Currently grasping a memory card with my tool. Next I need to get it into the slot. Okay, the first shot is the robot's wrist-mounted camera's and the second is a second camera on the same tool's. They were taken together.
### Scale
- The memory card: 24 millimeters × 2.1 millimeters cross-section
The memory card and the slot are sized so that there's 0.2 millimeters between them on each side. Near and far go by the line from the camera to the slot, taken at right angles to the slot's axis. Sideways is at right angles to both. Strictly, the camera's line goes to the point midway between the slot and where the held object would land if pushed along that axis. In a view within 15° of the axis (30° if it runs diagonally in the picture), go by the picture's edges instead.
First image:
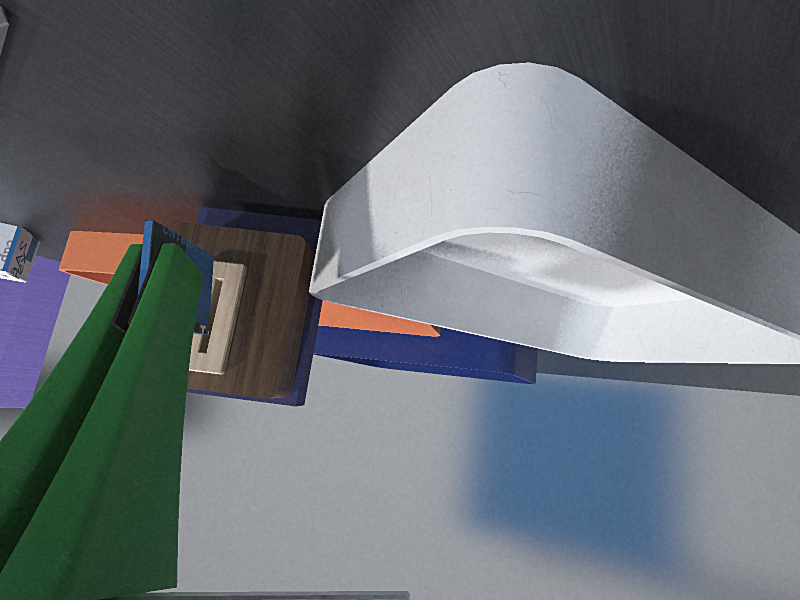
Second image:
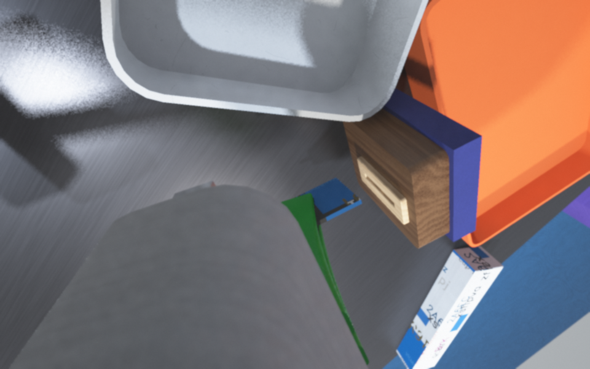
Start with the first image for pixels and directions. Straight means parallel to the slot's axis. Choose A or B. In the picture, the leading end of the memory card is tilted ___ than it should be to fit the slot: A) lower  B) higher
B
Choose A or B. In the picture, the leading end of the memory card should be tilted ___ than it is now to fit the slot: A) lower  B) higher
A
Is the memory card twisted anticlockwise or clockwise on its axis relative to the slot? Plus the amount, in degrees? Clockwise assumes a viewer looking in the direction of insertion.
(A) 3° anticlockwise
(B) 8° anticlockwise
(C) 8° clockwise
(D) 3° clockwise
B
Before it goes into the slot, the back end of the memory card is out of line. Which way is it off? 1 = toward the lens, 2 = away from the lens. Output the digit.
1
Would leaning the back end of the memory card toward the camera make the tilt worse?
Yes
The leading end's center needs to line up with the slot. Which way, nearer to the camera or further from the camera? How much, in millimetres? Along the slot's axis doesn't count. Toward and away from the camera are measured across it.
Further, 3 mm
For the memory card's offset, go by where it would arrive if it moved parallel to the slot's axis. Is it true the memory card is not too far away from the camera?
Yes
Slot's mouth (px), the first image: (210, 314)
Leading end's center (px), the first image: (208, 294)
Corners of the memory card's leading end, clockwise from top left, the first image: (207, 256), (214, 256), (209, 334), (201, 334)
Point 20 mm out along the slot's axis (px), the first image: (176, 302)
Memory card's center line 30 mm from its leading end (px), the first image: (149, 272)
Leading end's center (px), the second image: (348, 189)
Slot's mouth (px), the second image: (378, 189)
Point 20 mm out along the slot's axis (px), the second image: (339, 209)
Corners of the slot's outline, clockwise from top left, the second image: (364, 173), (393, 203), (394, 207), (365, 177)
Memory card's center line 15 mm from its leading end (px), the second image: (319, 204)
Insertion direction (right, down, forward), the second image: [0.89, -0.44, 0.07]
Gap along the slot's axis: 12 mm
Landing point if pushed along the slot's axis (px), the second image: (372, 177)
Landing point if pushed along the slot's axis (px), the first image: (226, 303)
